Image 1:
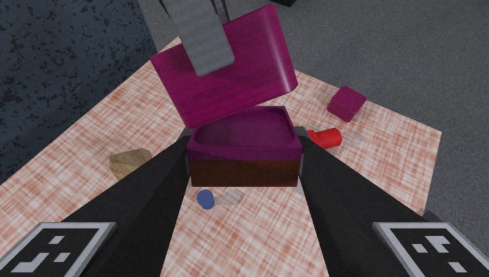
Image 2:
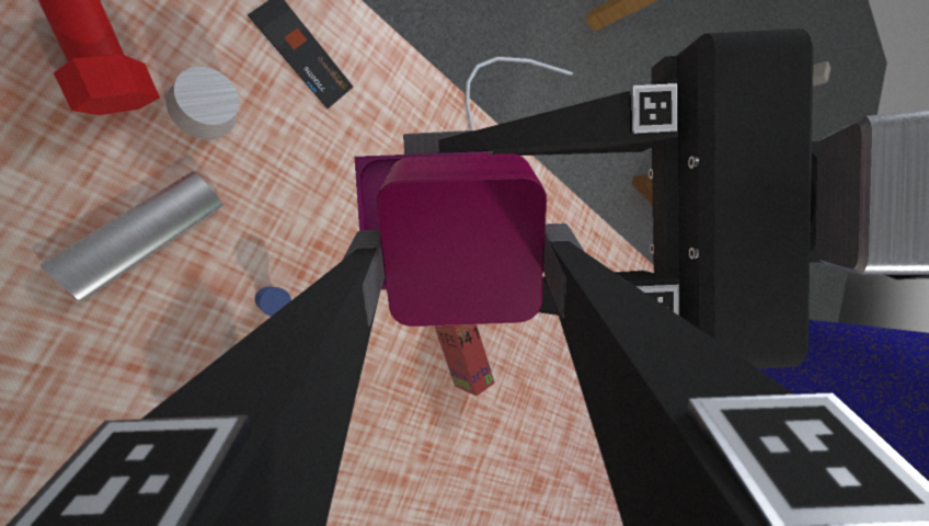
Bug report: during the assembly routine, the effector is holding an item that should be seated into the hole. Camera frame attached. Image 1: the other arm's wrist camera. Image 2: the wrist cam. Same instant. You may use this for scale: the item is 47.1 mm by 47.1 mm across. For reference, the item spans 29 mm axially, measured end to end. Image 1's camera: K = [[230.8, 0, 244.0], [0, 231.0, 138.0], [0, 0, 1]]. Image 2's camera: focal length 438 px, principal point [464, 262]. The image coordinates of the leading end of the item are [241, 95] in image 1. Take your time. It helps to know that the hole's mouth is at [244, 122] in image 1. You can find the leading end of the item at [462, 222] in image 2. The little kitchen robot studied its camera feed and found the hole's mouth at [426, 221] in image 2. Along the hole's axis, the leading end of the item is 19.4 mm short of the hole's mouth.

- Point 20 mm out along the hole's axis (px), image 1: [244, 86]
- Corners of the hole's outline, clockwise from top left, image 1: [206, 106], [282, 106], [298, 145], [190, 145]
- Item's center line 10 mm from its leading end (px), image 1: [232, 74]
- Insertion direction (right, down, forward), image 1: [0.00, 0.88, 0.48]
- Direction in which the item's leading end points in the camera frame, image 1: [0.37, 0.85, 0.39]
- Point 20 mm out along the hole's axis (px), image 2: [425, 220]
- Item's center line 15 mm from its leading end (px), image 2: [462, 239]
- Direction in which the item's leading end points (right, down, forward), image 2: [-0.02, -0.44, 0.90]
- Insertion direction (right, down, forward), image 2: [-0.07, -0.08, 0.99]
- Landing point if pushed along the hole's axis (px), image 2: [459, 223]
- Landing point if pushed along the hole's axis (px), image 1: [241, 133]
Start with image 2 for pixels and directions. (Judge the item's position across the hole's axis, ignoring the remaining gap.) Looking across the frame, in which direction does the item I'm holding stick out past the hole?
To the right.
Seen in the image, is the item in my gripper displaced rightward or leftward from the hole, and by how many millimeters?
Rightward, 12.9 mm
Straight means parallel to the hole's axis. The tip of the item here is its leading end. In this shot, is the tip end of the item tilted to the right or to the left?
It's tilted to the right.
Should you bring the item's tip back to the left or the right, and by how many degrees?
The left, 3°
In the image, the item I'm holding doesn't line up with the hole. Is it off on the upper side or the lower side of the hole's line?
lower
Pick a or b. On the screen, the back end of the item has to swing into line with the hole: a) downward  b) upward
b
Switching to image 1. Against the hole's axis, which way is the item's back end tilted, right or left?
Left
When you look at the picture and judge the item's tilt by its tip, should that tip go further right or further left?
The tip should go further left.
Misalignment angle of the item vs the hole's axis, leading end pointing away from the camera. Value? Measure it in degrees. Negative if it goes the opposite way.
-4
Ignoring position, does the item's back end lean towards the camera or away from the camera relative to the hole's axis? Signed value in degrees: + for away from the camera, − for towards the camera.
4
